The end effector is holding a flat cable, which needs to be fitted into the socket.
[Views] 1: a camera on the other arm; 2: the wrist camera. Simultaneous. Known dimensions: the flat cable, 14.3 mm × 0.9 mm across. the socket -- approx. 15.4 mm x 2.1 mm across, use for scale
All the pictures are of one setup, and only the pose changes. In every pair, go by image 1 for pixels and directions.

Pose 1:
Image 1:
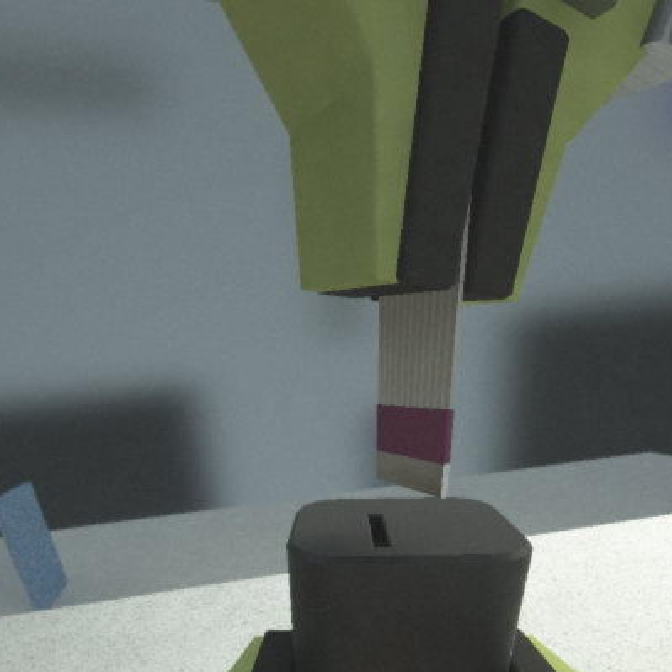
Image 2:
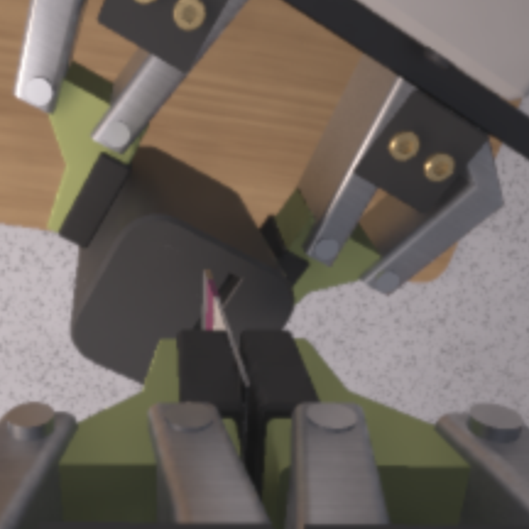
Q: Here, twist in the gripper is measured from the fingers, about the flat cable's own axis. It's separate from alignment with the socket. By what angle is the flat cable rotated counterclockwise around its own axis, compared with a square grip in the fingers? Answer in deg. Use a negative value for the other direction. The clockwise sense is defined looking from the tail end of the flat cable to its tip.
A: 0.2
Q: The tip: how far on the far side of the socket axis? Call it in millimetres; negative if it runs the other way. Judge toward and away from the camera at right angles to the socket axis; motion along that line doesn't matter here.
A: -2.0
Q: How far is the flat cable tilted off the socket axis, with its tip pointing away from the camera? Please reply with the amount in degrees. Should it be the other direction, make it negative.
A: 0.2
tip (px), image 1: (408, 487)
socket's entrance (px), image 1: (377, 528)
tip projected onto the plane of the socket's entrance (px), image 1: (405, 533)

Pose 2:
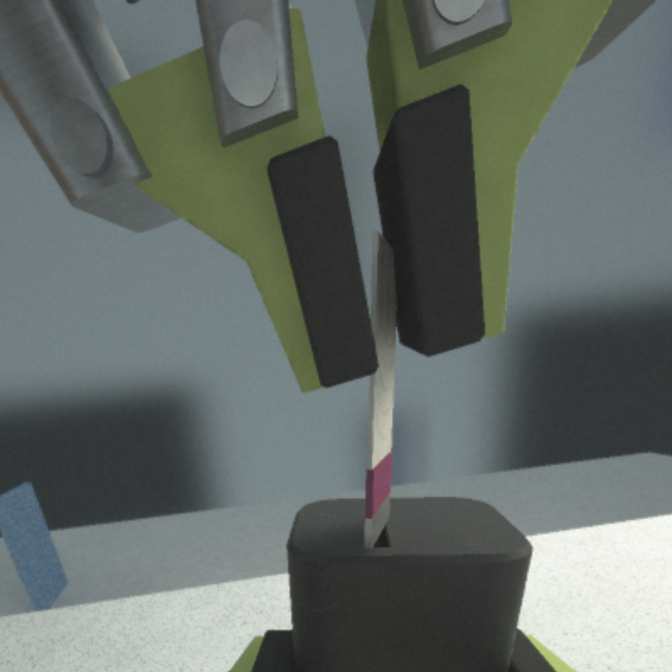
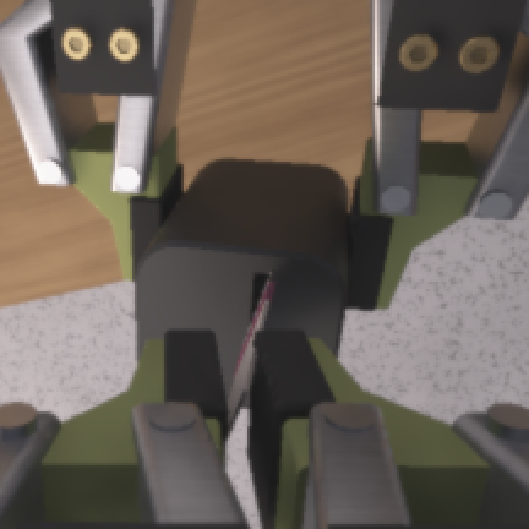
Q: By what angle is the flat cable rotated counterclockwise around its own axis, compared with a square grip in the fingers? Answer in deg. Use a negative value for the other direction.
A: -15.0
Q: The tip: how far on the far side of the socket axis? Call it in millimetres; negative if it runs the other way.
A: -1.7
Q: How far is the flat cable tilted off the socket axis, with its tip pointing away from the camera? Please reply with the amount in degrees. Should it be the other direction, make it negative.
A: 0.0
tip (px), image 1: (378, 531)
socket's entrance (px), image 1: (377, 528)
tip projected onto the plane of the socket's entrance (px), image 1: (378, 532)

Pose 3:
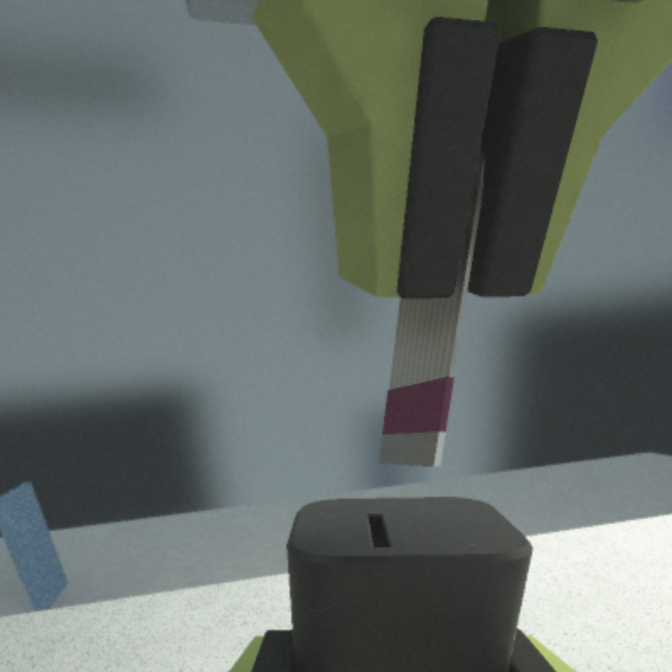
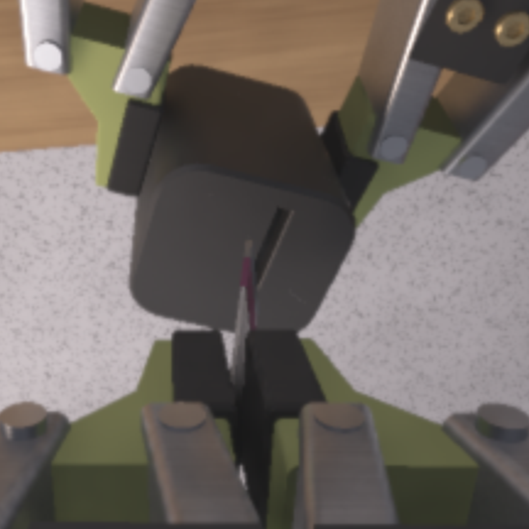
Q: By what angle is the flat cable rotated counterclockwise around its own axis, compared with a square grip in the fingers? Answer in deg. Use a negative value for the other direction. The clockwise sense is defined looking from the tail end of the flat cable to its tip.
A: 9.2
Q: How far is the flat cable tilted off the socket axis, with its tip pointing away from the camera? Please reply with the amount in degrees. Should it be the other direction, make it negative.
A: -11.4
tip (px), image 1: (406, 465)
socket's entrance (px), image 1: (377, 528)
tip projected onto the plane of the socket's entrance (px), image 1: (402, 529)

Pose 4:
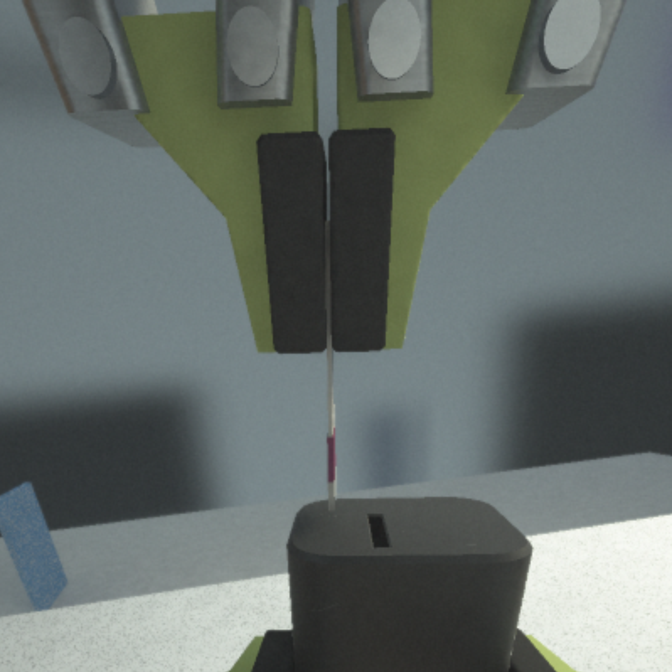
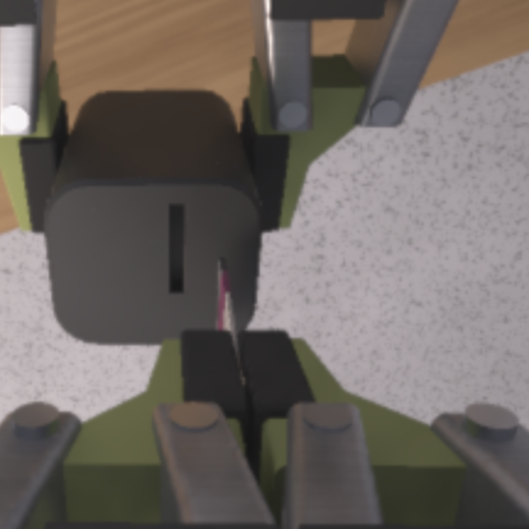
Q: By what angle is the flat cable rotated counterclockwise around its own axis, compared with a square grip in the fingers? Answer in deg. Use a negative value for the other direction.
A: 0.0
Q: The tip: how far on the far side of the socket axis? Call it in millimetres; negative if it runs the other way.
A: 6.7
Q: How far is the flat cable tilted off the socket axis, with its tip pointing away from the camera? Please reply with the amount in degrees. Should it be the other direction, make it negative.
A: -0.4
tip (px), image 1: (332, 498)
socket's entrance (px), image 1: (377, 528)
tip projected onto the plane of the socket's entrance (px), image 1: (332, 516)

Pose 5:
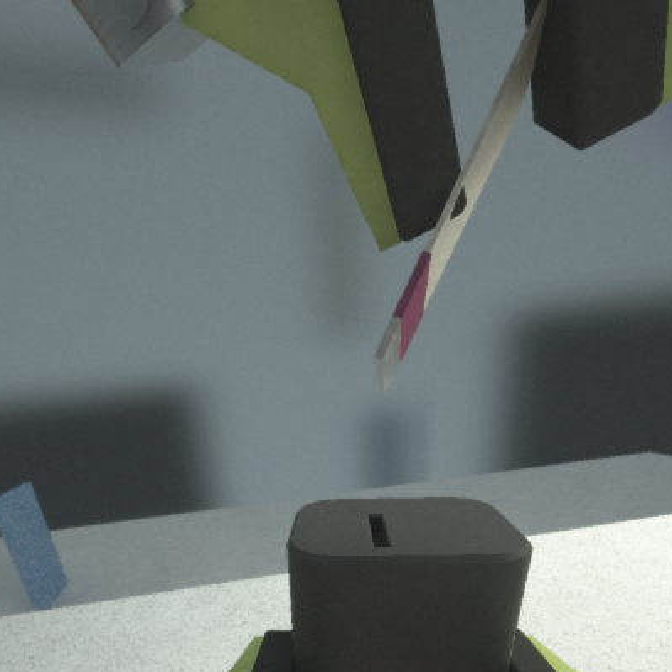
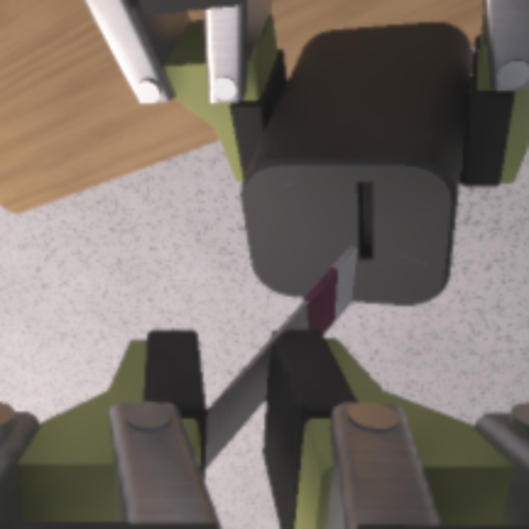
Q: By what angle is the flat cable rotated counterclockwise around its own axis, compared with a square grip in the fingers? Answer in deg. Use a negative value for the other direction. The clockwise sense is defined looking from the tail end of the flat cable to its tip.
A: 14.4
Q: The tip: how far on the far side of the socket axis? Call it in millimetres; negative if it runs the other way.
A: -6.2
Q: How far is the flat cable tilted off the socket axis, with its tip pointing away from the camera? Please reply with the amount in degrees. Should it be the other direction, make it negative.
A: -14.9
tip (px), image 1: (379, 378)
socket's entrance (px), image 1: (377, 528)
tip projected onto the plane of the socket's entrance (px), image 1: (375, 543)

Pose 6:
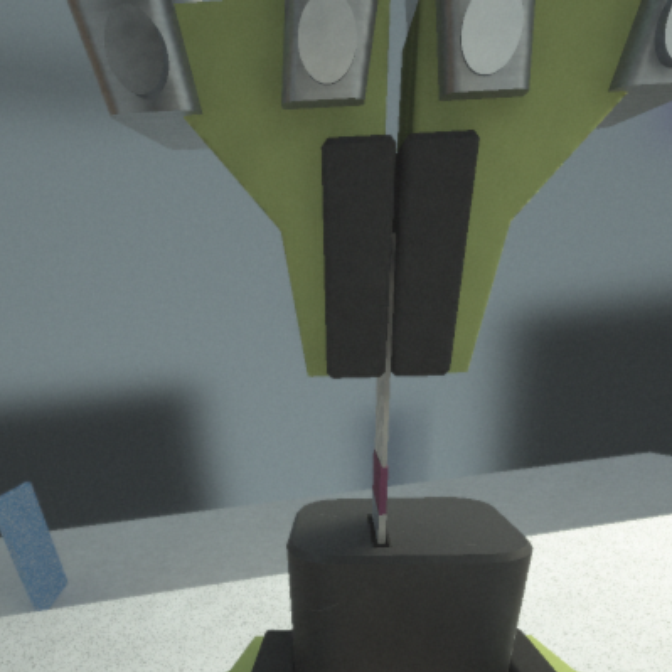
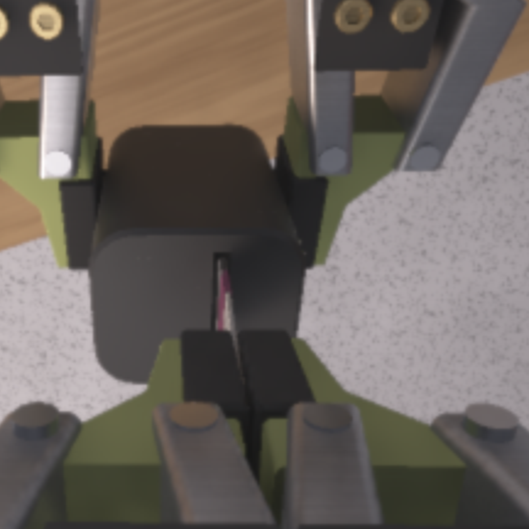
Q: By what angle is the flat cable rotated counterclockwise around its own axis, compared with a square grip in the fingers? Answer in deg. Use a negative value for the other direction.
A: 0.0
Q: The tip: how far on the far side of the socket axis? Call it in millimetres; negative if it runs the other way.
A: 0.0
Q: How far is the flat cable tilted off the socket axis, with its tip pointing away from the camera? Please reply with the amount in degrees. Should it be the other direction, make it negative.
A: 0.0
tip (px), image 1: (377, 527)
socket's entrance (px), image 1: (377, 528)
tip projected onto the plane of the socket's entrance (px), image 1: (377, 528)
